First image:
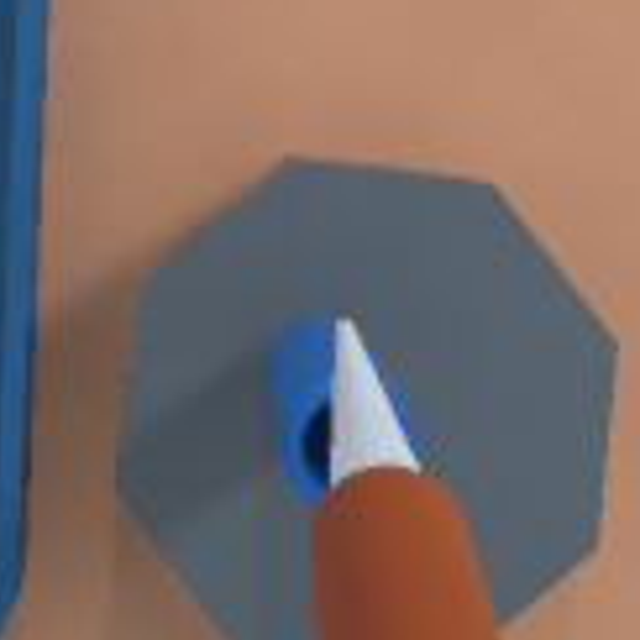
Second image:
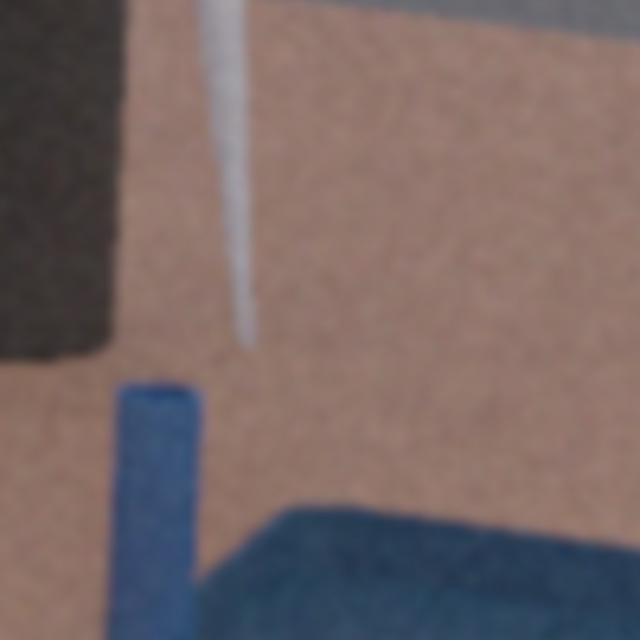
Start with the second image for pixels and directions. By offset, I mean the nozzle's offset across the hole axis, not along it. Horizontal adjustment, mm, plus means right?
-9.6 mm

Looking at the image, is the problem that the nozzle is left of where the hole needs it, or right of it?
It's right of it.

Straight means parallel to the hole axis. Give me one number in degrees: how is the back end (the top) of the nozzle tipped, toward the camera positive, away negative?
-2°

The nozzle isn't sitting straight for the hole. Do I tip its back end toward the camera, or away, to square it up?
Toward

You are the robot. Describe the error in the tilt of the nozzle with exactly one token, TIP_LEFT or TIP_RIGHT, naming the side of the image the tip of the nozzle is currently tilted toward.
TIP_RIGHT

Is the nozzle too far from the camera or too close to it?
Too close to the camera, by 1.8 mm.
